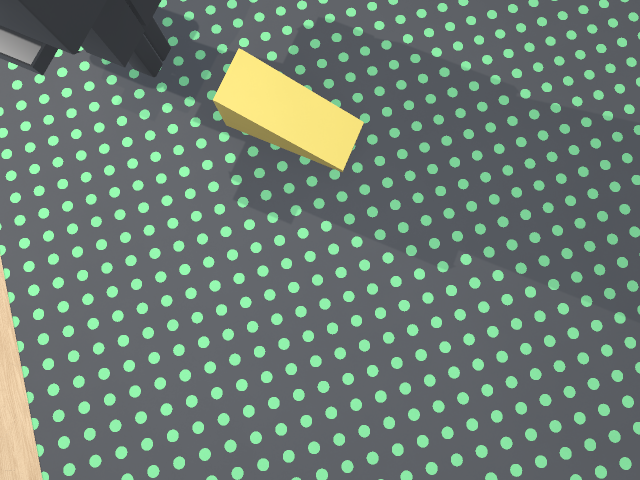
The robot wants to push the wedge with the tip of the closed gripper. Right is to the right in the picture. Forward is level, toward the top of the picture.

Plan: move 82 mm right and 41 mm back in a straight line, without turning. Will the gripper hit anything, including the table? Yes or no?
Yes
